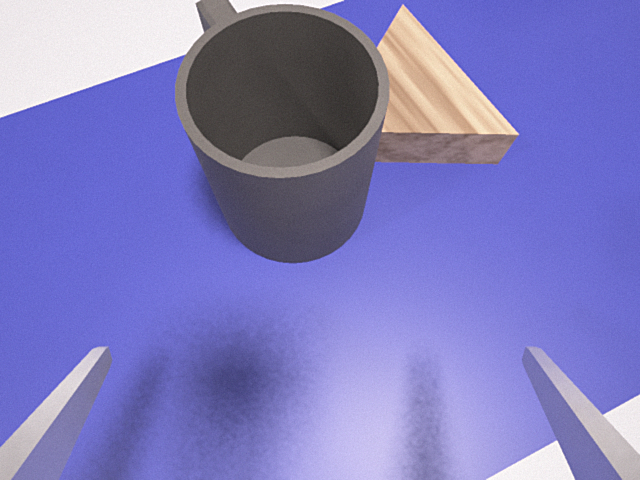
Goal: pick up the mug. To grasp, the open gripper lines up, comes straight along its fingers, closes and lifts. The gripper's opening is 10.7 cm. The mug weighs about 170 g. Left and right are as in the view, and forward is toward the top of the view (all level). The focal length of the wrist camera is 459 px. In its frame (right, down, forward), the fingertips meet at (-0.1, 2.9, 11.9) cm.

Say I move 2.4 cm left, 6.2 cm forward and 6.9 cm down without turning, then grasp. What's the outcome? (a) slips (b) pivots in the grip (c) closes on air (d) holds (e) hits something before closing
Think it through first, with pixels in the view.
Open fingertips: (144, 231) and (382, 232)
Their height above the table: 0.7 cm
Way in: clear.
The fingers overlap it by 1.8 cm from their tips.
They meet a corner or a slope.
That's too steep for friction to hold.
Answer: a
